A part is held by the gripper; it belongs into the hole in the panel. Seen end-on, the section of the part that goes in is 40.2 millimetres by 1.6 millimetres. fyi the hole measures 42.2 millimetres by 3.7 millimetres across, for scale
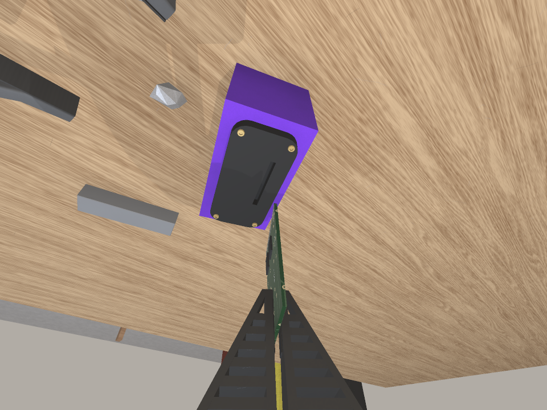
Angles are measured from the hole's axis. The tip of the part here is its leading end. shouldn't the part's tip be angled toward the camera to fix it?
yes
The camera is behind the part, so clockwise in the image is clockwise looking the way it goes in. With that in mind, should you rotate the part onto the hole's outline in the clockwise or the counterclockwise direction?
Rotate it in the clockwise direction.
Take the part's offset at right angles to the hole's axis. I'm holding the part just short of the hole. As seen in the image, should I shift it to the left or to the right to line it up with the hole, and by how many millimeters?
To the left, 5.6 mm
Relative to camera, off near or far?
Near
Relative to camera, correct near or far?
Far
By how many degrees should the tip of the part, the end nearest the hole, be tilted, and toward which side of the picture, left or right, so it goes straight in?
3° to the right
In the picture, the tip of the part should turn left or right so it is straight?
right
